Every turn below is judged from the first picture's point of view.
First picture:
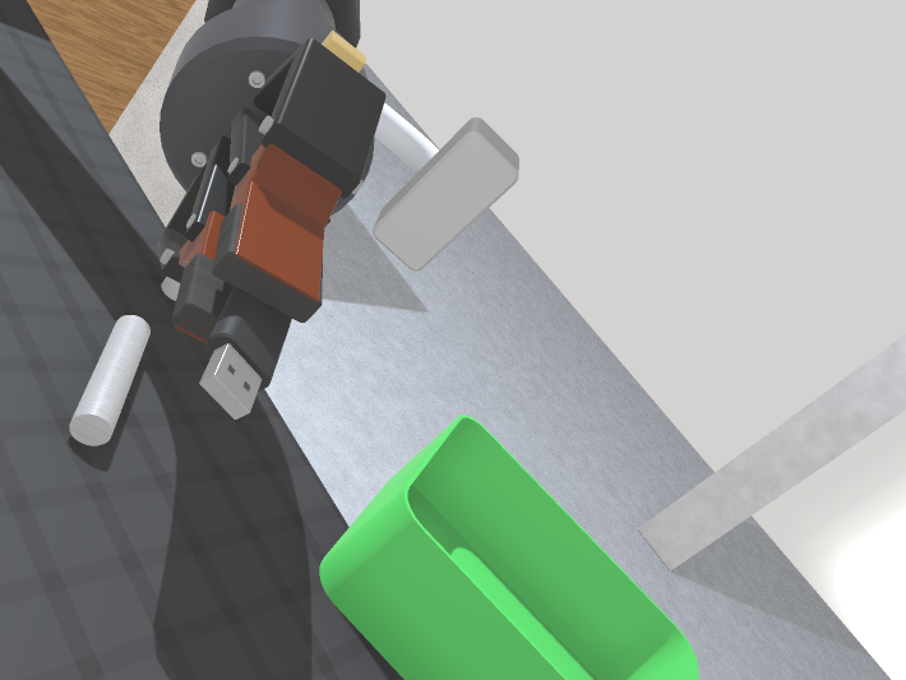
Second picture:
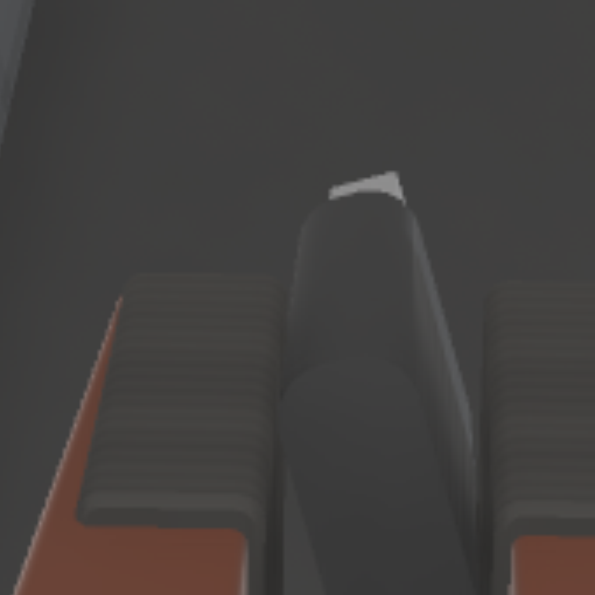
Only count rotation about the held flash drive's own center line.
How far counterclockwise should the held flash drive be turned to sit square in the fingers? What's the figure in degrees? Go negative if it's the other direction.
17
